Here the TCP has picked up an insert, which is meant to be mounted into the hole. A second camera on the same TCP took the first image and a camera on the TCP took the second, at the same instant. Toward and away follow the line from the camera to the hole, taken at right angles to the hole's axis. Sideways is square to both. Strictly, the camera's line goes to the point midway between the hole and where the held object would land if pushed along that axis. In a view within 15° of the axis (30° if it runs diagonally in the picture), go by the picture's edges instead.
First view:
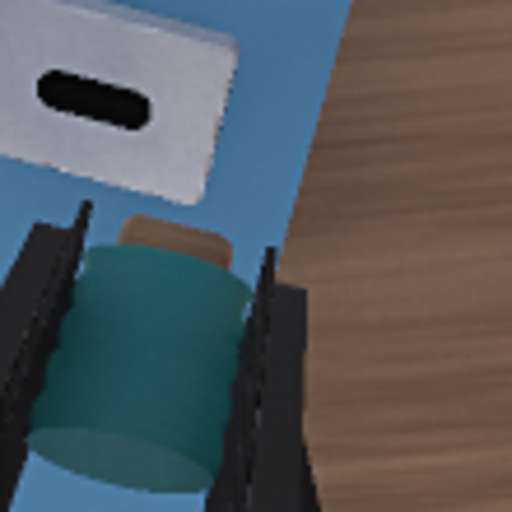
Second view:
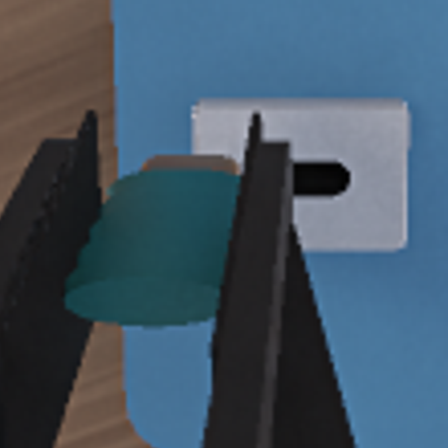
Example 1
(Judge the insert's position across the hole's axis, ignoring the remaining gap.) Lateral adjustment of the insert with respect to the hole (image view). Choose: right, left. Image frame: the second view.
Right
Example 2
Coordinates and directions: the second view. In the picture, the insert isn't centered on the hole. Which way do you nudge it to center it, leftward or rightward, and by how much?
Rightward, 11 mm
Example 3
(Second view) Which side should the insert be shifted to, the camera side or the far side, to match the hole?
The far side, 3 mm.
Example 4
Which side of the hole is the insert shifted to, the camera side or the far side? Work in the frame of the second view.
The camera side, 3 mm.
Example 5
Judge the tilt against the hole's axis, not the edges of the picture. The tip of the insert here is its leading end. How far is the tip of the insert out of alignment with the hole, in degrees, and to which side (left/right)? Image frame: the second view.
2 degrees, right
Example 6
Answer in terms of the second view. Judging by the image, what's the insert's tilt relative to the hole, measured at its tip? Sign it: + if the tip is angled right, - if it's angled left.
2°
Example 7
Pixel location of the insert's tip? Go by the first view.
(177, 239)
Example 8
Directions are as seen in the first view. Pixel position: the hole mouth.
(94, 100)
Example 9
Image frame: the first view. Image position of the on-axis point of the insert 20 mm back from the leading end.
(145, 363)
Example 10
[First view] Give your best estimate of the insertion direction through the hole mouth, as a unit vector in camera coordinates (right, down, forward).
[0.10, -0.50, 0.86]
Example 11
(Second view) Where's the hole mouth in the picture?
(300, 178)
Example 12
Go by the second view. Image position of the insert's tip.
(191, 169)
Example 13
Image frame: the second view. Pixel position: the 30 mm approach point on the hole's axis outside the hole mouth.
(298, 277)
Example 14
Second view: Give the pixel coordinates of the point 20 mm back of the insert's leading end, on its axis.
(167, 243)
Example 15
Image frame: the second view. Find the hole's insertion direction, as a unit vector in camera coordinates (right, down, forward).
[0.01, -0.28, 0.96]
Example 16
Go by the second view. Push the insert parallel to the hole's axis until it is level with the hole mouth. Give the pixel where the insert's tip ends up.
(199, 137)
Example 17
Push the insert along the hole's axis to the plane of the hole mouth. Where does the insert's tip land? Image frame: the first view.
(198, 174)
